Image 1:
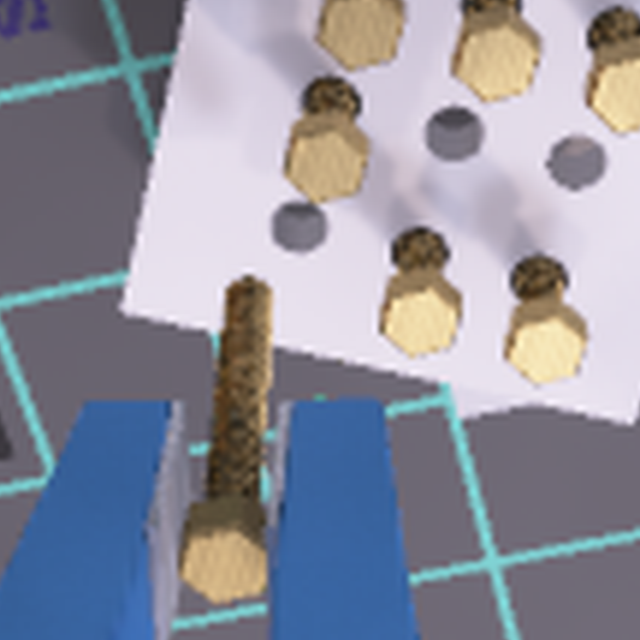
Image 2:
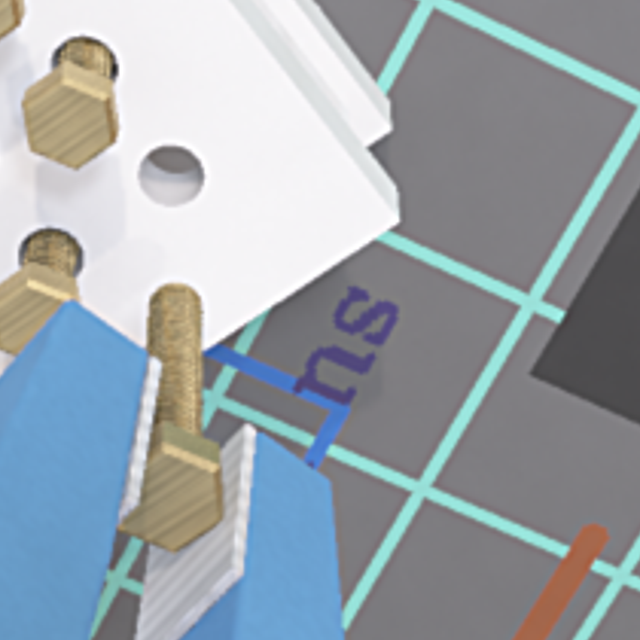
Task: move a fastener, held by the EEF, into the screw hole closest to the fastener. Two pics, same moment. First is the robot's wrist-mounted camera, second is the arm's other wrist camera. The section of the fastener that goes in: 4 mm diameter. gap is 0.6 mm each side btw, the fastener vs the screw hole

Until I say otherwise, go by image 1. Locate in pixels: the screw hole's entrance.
(299, 226)
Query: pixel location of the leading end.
(249, 295)
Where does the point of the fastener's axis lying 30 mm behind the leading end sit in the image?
(227, 549)
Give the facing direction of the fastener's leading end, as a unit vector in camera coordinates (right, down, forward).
[-0.02, -0.55, 0.83]
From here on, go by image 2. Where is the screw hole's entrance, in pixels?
(171, 176)
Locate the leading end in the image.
(175, 306)
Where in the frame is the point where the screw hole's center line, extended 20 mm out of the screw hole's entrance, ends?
(154, 285)
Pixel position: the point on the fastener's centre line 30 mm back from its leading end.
(169, 488)
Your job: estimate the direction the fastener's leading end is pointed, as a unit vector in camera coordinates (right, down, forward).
[-0.07, -0.33, 0.94]
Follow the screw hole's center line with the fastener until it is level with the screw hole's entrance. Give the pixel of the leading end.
(186, 219)
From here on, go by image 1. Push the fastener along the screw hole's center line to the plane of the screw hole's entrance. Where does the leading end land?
(261, 205)
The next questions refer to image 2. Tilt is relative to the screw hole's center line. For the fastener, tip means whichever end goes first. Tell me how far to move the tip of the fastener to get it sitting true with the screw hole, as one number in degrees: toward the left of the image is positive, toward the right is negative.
-2°
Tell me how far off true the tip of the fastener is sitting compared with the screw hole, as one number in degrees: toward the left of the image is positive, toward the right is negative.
2°
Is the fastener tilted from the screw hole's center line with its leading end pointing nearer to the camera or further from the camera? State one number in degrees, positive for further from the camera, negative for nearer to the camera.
5
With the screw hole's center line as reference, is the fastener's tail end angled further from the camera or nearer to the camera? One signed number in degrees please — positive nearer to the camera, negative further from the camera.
5
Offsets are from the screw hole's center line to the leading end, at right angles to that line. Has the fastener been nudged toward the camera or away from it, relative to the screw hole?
Away from it
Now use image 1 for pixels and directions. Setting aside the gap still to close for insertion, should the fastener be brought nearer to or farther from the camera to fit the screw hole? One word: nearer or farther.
farther
